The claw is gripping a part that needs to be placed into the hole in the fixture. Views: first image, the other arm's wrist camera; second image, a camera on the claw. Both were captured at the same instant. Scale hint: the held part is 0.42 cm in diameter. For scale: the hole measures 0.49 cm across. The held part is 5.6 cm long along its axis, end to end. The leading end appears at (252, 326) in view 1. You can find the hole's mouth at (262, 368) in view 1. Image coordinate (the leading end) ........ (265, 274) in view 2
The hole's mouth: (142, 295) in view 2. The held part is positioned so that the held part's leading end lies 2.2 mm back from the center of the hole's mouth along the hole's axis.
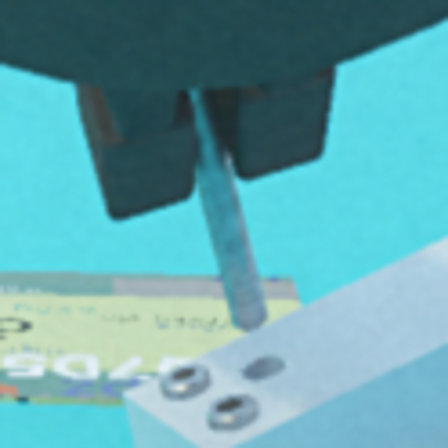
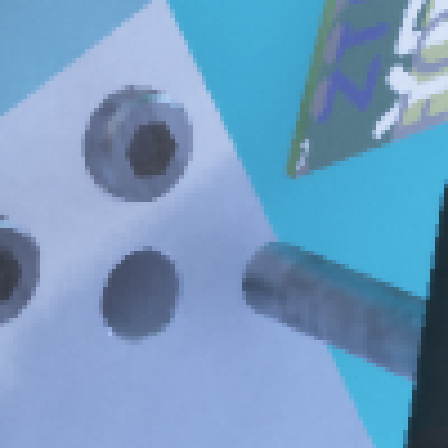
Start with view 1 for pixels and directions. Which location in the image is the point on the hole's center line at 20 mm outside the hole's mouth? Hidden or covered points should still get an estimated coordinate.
(229, 207)
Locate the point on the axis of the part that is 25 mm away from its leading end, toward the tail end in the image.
(202, 127)
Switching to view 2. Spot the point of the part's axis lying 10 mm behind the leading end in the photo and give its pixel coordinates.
(388, 327)
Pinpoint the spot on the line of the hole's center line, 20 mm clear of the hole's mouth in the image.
(401, 425)
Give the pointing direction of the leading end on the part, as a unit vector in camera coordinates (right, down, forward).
[-0.75, -0.33, 0.57]
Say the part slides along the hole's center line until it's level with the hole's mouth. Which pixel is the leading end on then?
(239, 262)
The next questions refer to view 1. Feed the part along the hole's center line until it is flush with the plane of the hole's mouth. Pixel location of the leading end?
(255, 342)
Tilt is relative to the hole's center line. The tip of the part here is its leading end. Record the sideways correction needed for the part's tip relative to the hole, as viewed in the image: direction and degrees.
Left, 2°
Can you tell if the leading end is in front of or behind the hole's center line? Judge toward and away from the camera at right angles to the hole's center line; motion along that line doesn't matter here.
behind
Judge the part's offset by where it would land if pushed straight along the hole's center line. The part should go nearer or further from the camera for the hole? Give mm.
Nearer, 6 mm.
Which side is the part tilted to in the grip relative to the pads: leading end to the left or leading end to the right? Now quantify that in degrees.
right, 2°
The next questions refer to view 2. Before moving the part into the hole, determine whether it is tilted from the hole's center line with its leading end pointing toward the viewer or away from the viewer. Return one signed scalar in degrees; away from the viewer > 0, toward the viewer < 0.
+2
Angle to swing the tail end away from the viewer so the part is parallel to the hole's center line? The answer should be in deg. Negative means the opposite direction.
+2
